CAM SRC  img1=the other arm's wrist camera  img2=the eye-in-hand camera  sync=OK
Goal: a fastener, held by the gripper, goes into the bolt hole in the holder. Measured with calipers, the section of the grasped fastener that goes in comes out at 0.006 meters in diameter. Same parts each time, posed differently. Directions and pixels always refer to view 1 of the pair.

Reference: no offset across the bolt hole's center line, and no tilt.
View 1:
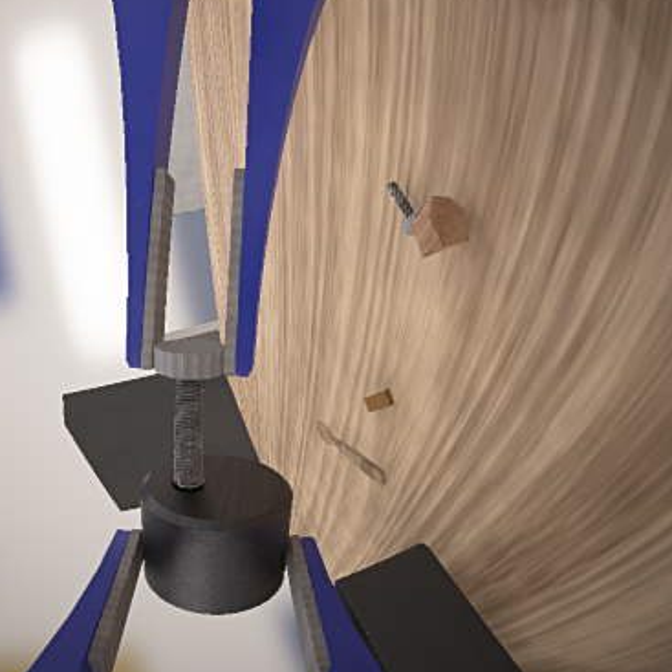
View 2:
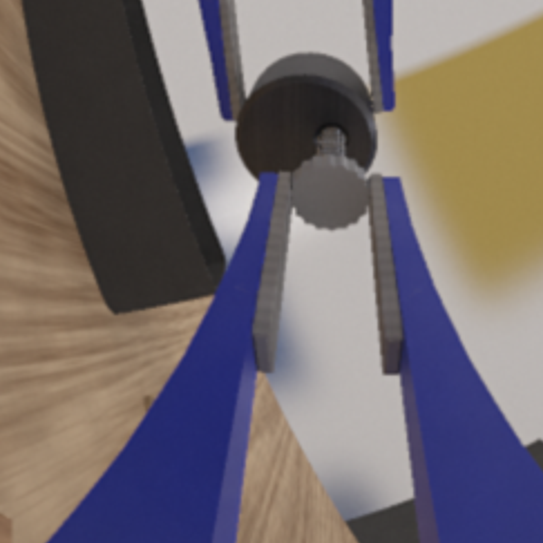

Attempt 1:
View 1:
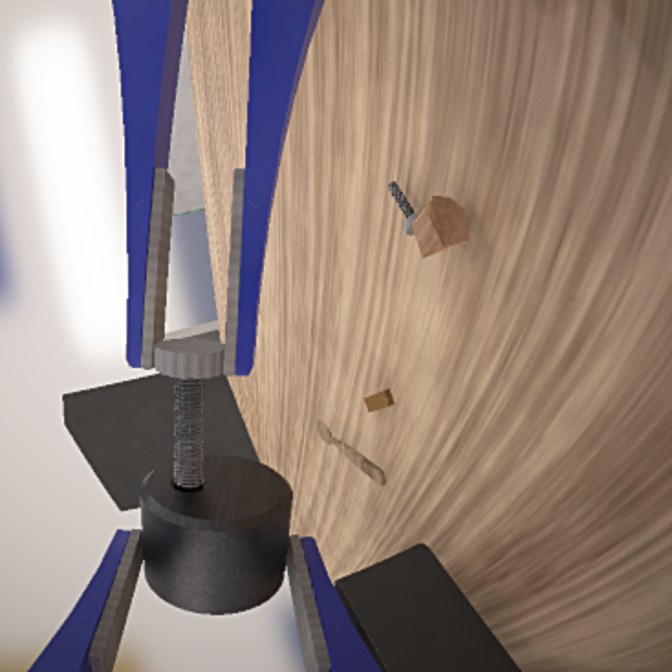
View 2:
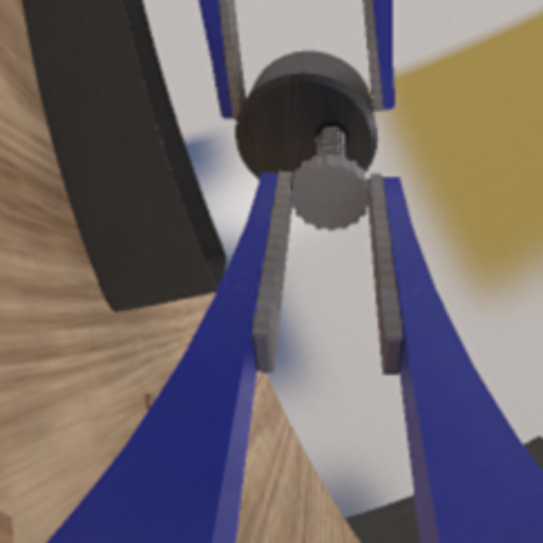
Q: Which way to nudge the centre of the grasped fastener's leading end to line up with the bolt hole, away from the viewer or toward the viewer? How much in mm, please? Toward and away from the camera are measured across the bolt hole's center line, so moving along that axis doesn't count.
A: 0.0 mm

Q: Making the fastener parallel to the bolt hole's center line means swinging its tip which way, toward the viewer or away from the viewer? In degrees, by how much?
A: 0°

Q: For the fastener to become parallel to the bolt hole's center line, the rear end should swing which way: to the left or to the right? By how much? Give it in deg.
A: 0°
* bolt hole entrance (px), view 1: x=188, y=483
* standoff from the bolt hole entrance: 0.6 mm

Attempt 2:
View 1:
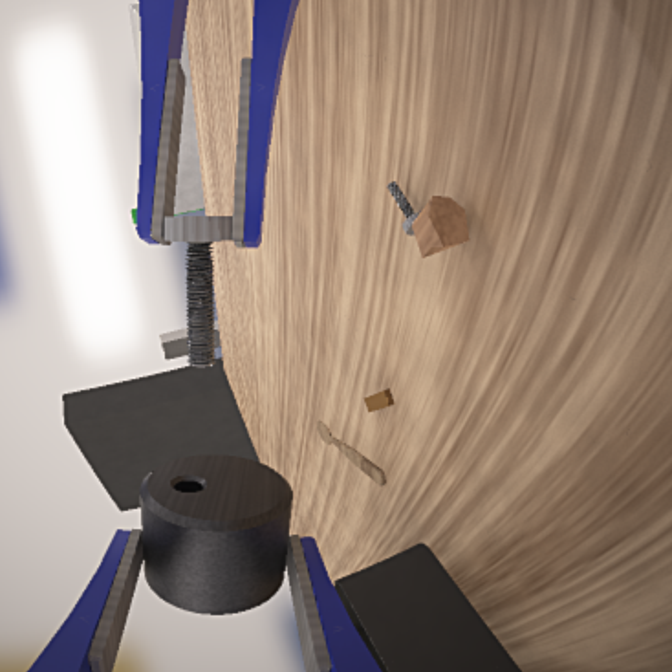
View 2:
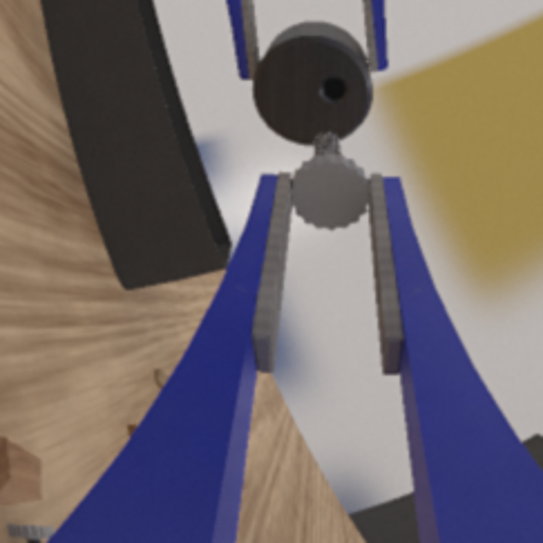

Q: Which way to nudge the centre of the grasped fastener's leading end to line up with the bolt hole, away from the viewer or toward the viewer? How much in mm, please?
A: 5.0 mm toward

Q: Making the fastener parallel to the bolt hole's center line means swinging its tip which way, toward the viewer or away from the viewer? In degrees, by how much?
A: 2° toward

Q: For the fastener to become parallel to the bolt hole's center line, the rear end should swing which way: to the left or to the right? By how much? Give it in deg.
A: 3° right
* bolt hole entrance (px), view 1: x=188, y=483
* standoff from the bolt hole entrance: 26.3 mm

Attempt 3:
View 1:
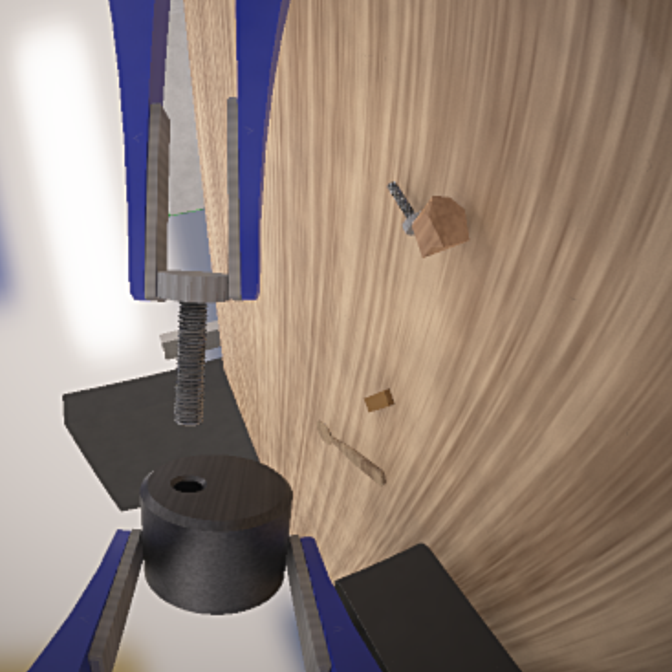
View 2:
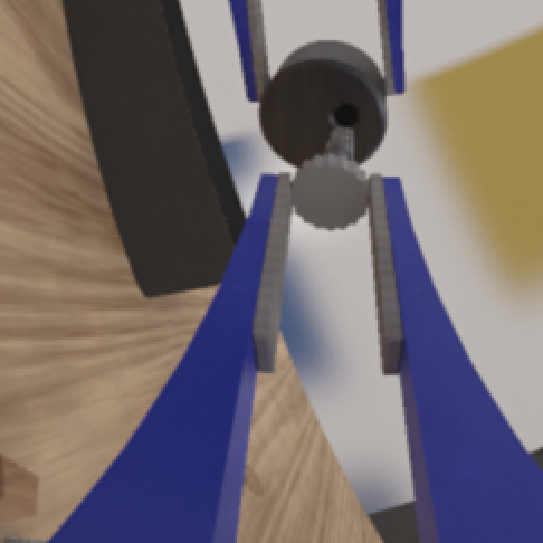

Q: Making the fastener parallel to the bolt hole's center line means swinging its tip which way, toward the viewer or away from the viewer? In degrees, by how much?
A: 0°

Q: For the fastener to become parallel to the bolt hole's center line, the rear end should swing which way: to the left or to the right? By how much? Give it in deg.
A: 1° left
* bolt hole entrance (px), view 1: x=188, y=483
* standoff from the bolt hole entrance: 15.0 mm
